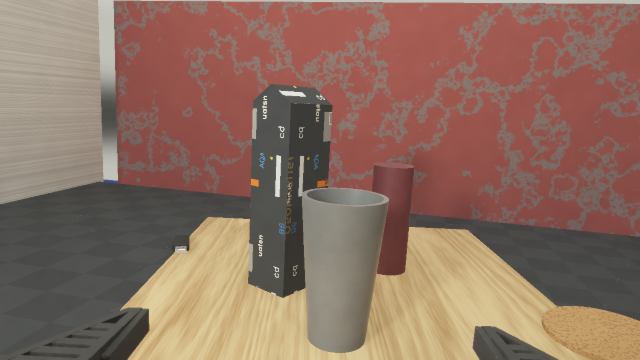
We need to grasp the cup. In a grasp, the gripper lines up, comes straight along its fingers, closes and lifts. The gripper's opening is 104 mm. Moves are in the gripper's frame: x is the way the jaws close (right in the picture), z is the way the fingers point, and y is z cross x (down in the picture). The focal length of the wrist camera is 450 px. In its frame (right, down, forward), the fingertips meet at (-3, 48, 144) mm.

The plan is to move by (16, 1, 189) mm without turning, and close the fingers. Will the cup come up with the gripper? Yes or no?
Yes
